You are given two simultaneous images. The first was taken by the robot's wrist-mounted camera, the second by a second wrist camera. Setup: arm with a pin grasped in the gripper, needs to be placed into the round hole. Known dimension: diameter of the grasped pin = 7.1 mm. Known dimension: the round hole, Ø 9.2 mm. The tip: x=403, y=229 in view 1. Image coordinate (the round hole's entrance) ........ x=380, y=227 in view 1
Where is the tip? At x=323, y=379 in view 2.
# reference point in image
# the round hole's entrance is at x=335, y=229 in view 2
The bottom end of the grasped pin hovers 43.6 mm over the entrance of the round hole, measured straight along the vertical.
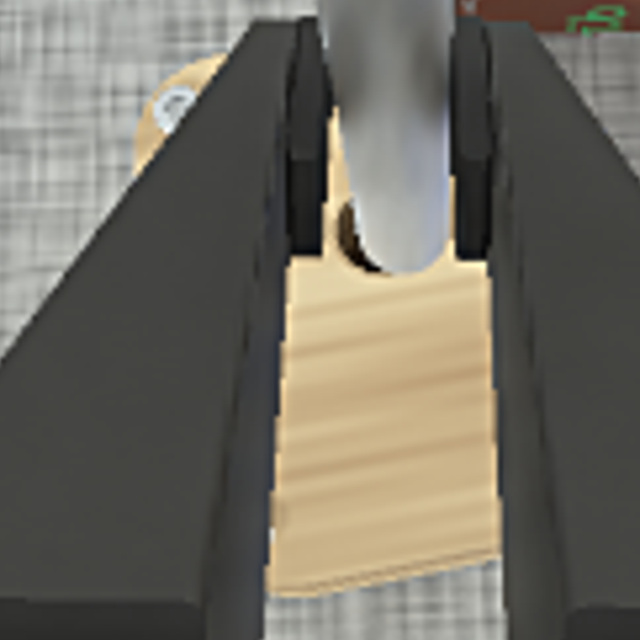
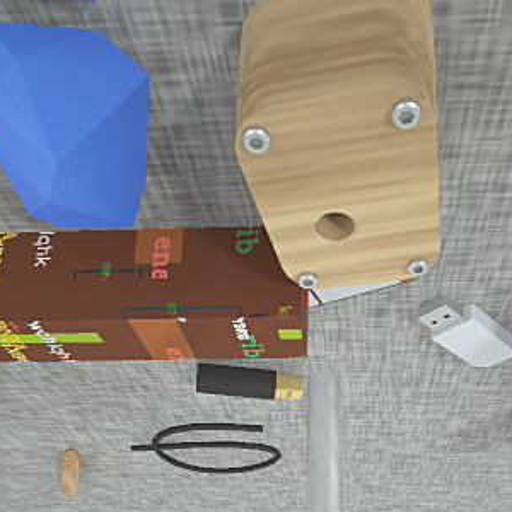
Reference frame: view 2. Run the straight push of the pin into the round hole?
No. Shift the pin 2.1 mm right and 10.7 mm farther from the camera. Then guide it straight in.
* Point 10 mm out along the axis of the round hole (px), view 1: x=379, y=202
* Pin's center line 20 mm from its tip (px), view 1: x=397, y=156
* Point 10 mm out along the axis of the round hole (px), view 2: x=334, y=267
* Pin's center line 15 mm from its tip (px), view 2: x=325, y=450
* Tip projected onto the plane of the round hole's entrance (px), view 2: x=326, y=193
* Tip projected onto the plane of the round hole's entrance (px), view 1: x=399, y=332
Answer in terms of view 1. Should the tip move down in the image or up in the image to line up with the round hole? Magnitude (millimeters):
10.7 mm up
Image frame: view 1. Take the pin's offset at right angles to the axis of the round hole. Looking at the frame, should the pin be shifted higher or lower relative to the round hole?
Higher
